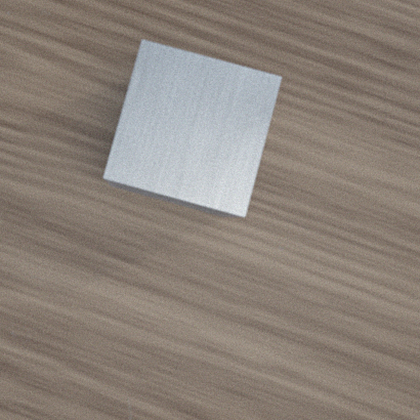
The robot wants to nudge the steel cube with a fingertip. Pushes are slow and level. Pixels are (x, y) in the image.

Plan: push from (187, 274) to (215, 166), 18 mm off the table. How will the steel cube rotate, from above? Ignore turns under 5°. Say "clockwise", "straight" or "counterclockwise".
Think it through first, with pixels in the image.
In the image, it goes mostly up.
The center of mass is at (187, 137).
The push's line passes right of the center of mass.
Pushing up, right of the center of mass, turns it counterclockwise.
Answer: counterclockwise
